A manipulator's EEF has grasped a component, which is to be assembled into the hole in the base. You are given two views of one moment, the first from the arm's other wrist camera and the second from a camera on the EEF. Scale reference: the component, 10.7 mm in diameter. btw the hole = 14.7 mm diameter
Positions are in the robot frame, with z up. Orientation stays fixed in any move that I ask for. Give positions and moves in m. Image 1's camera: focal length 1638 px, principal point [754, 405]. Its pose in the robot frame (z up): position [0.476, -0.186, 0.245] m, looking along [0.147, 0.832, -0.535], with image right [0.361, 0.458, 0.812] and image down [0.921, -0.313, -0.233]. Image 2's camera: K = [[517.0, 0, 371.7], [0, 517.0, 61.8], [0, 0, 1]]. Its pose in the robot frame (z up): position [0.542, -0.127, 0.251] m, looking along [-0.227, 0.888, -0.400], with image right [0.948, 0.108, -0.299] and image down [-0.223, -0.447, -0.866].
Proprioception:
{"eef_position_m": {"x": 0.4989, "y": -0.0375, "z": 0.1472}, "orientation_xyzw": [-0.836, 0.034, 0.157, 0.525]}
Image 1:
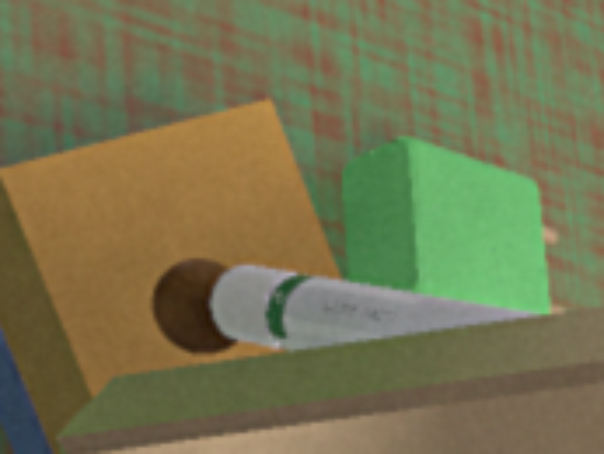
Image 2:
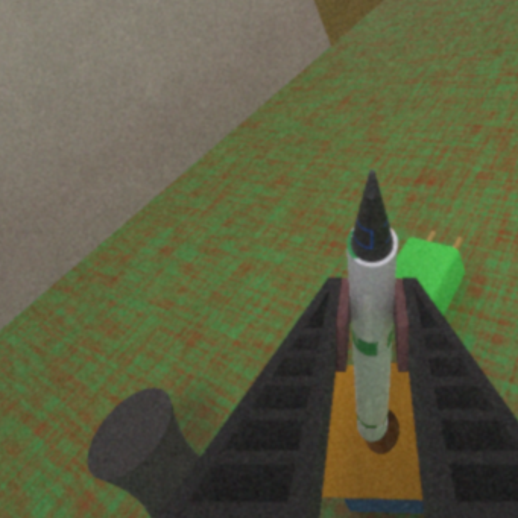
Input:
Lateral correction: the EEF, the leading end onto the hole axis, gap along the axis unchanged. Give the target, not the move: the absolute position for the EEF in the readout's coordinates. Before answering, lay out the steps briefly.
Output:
Now at {"x": 0.4989, "y": -0.0375, "z": 0.1472}
Move by {"x": -0.0021, "y": 0.0000, "z": -0.0001}
x: 0.4989 - 0.0021 = 0.4968
y: -0.0375 + 0.0000 = -0.0375
z: 0.1472 - 0.0001 = 0.1471
Final answer: {"x": 0.4968, "y": -0.0375, "z": 0.1471}
